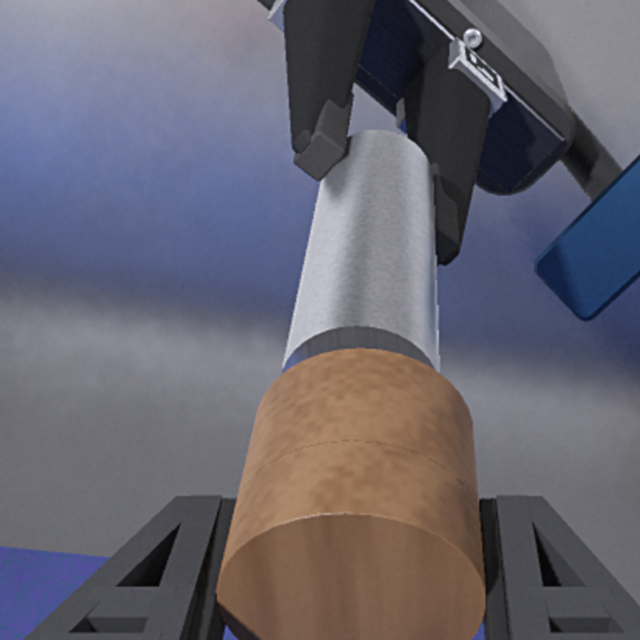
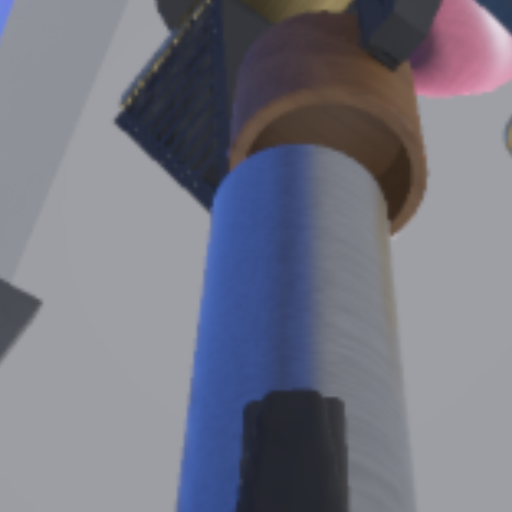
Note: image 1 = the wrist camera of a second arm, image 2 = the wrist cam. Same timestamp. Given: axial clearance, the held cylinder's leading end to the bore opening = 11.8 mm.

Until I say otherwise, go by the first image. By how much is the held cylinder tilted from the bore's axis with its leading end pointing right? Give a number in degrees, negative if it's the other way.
0.0
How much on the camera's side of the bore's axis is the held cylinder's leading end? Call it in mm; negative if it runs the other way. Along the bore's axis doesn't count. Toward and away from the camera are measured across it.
-3
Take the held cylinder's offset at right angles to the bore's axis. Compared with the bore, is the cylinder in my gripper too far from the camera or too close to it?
It's too far from the camera.
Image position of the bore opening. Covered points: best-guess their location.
(364, 433)
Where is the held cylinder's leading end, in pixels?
(360, 391)
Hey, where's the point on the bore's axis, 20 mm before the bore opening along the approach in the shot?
(372, 333)
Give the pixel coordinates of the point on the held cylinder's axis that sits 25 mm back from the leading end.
(369, 287)
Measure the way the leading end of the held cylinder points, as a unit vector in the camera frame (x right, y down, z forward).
[0.00, 0.60, -0.80]
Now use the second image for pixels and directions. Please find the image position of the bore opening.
(327, 178)
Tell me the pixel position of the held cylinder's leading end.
(299, 221)
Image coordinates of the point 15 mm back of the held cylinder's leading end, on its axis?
(298, 295)
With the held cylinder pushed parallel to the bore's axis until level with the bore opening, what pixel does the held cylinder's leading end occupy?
(299, 171)
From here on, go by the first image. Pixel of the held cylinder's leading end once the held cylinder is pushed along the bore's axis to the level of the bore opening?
(354, 454)
